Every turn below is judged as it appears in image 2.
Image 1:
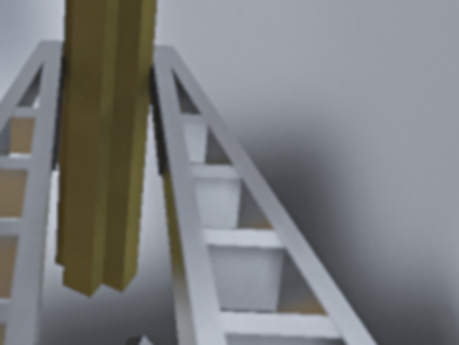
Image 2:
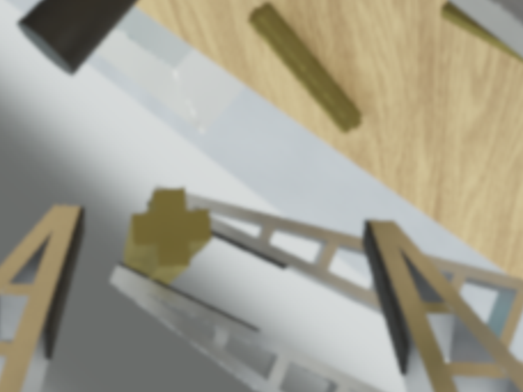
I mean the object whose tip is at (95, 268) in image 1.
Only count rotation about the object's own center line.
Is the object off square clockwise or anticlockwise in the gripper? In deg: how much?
Anticlockwise, 29 degrees
